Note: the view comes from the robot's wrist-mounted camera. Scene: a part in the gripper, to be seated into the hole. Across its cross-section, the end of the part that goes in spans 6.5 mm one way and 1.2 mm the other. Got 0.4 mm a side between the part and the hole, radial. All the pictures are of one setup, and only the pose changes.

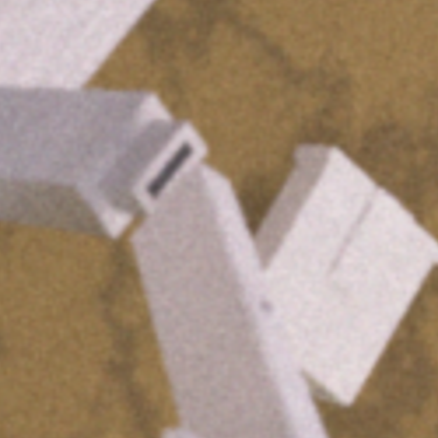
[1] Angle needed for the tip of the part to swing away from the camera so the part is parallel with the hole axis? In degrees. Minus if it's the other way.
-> -26

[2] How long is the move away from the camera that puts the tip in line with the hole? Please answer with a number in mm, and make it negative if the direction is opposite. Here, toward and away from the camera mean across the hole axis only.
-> 1.6

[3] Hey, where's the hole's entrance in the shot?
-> x=169, y=169

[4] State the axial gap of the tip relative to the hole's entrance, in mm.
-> 2.9

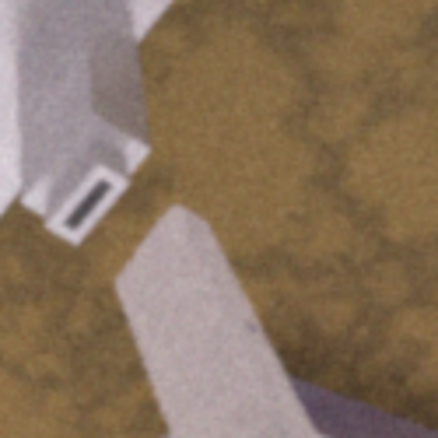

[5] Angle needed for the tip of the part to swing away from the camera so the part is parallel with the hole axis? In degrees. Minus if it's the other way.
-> -9

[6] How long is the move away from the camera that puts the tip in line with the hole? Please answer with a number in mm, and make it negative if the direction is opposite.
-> 1.6

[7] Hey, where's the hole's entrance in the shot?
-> x=87, y=205

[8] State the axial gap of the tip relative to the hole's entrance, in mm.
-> 10.7
